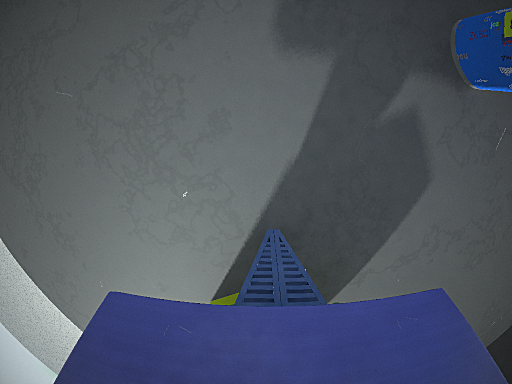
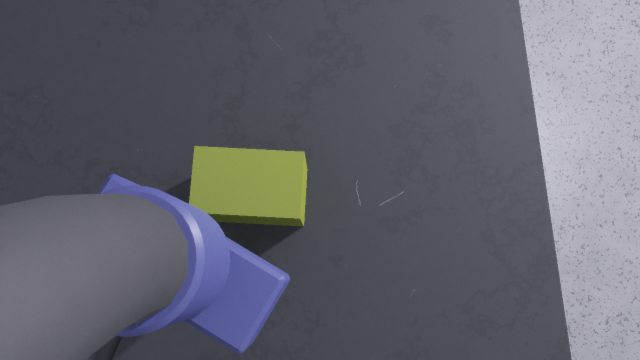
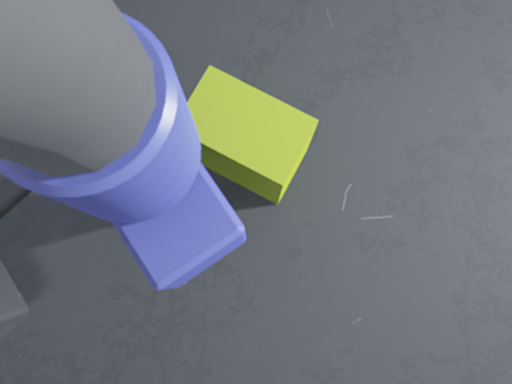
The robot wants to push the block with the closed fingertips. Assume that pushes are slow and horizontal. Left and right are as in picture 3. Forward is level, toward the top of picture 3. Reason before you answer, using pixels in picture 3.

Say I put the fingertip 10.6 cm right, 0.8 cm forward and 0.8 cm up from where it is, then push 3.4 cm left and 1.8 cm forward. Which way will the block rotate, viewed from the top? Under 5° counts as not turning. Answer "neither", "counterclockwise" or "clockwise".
Center of mass: [246, 140]
Path: [318, 187] to [271, 163]
The line of the push goes through the center of mass.
That leaves almost no lever to turn it.
Answer: neither
